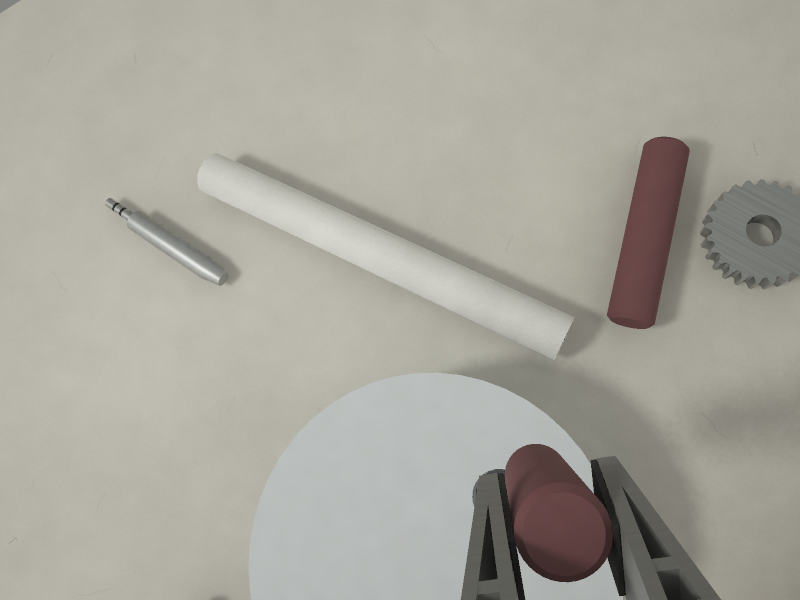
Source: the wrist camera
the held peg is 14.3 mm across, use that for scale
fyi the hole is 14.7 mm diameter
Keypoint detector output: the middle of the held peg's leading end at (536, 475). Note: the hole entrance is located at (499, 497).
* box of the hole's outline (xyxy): [472, 469, 527, 525]
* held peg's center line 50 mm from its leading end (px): (557, 519)
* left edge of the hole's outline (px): (472, 497)
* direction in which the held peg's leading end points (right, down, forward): [0.12, 0.10, 0.99]
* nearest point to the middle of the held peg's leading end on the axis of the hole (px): (497, 500)
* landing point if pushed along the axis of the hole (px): (532, 475)
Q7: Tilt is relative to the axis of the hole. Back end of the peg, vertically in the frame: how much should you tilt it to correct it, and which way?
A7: 8°, up
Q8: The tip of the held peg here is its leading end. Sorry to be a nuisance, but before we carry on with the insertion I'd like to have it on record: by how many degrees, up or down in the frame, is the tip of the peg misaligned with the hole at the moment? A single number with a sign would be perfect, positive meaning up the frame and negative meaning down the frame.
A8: +8°
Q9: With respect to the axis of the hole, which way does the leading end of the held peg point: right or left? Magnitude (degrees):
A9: left, 2 deg
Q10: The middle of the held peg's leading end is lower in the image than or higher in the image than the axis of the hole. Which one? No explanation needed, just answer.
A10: higher
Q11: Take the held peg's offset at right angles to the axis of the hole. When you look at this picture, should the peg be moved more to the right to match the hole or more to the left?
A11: left
